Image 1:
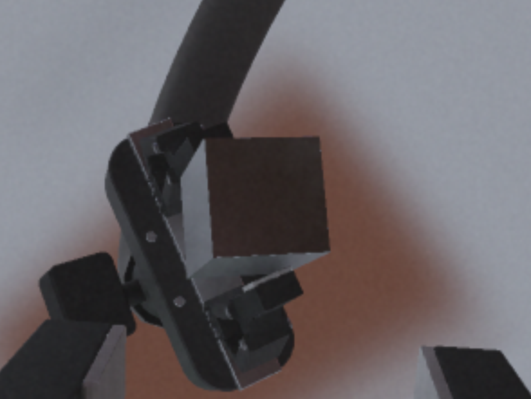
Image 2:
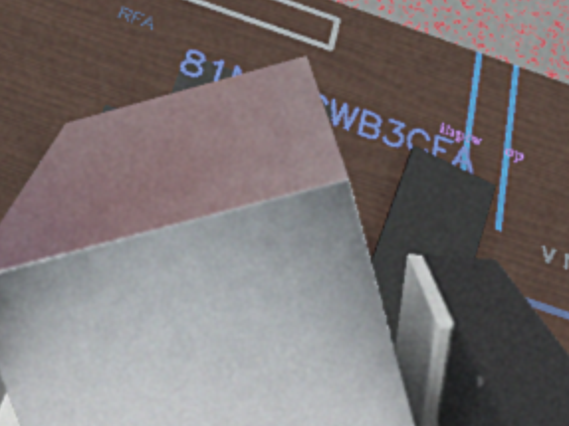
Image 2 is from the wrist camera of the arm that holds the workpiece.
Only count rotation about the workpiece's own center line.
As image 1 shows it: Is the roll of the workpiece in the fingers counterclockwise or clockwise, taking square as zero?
clockwise
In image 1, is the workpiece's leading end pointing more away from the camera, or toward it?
toward
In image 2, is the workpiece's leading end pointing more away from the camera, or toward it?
away
